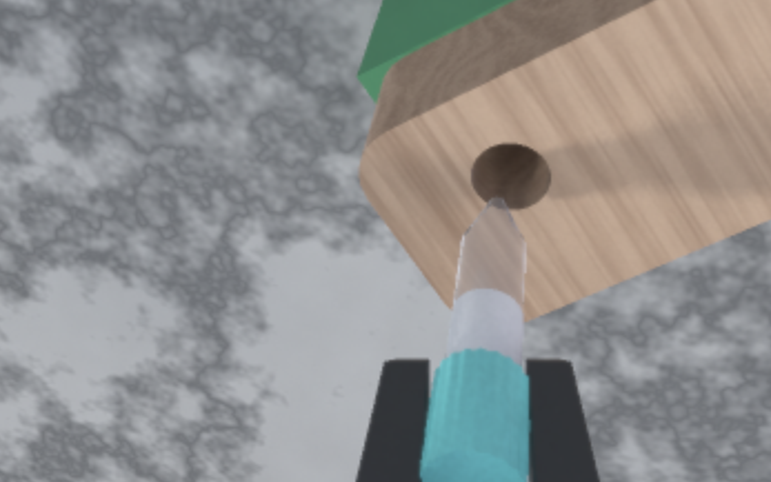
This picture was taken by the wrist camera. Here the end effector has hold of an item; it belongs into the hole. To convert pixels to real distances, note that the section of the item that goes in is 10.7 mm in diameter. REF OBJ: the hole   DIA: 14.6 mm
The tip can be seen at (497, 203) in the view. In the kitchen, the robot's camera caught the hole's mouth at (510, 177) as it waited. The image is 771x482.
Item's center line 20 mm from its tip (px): (488, 300)
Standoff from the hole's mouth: 4.7 mm
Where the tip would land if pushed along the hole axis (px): (498, 184)
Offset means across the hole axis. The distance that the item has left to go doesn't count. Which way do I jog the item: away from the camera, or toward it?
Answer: toward
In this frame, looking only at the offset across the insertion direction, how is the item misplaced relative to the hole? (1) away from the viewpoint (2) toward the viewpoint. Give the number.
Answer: 1
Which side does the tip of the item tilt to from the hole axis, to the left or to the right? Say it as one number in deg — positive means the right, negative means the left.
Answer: 2
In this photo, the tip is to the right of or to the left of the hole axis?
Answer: Left
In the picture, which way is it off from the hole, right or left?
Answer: left
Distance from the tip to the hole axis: 2.8 mm
